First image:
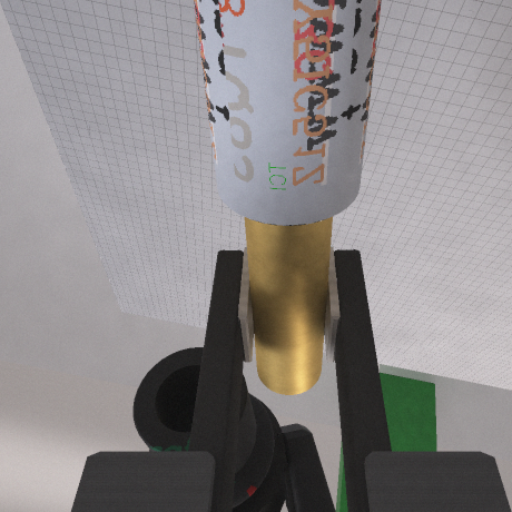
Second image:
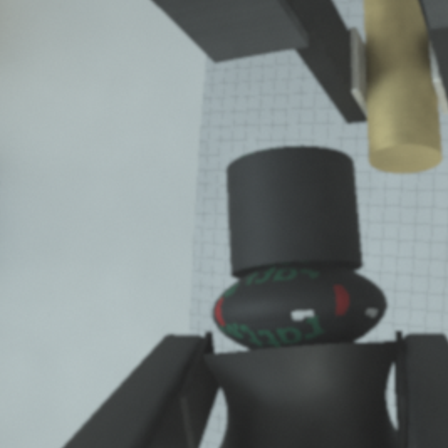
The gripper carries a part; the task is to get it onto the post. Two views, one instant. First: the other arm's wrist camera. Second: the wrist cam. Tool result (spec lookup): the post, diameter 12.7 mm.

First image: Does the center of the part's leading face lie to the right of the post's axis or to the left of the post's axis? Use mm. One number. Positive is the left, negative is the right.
19.6
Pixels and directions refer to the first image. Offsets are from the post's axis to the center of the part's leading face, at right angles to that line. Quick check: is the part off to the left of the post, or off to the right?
It's off to the left.
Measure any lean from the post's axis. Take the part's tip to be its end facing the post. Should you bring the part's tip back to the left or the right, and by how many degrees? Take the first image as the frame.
The right, 4°
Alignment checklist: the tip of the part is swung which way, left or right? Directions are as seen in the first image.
left
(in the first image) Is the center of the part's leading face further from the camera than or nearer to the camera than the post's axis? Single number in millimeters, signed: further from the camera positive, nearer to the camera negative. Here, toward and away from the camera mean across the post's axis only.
-2.3
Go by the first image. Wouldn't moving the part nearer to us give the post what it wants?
No
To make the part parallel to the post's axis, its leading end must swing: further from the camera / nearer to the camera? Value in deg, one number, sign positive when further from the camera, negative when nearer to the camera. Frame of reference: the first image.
6
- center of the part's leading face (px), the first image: [190, 396]
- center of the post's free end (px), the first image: [289, 366]
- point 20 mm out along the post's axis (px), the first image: [289, 418]
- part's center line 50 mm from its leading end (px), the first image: [228, 478]
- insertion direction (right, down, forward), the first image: [-0.01, -0.76, -0.65]
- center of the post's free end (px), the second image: [405, 159]
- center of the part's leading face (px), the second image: [289, 166]
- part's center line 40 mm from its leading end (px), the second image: [306, 406]
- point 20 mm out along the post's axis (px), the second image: [410, 273]
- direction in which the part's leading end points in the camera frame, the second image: [-0.07, -0.98, 0.18]
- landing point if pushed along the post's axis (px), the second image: [290, 158]
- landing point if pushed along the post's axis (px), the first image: [189, 392]
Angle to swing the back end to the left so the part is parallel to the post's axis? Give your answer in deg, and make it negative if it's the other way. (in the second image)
4
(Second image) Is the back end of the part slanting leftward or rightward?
It slants rightward.
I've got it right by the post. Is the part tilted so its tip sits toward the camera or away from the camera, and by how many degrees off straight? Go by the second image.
Tip toward the camera, 6°
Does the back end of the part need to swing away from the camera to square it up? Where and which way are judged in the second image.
No
